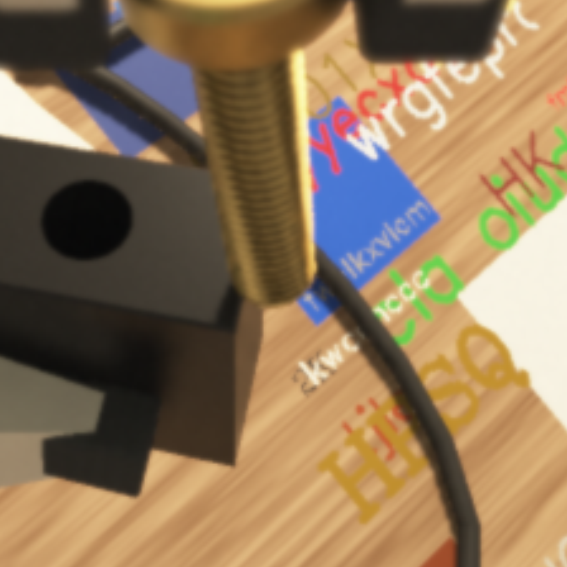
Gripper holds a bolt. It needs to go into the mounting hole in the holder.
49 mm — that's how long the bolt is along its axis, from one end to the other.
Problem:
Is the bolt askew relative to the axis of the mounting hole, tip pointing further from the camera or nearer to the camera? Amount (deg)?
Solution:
further, 1°
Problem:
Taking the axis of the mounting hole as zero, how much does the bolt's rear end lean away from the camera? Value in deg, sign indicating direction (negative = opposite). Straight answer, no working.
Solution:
-1
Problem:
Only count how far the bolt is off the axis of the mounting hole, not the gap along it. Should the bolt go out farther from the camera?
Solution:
Yes
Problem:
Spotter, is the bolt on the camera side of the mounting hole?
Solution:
Yes
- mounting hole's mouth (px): (86,219)
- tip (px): (272,272)
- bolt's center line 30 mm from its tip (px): (249,94)
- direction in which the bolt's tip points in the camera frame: [0.17, 0.48, 0.86]
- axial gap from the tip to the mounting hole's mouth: 2 mm
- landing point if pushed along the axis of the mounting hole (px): (271,281)
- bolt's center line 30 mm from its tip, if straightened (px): (283,82)
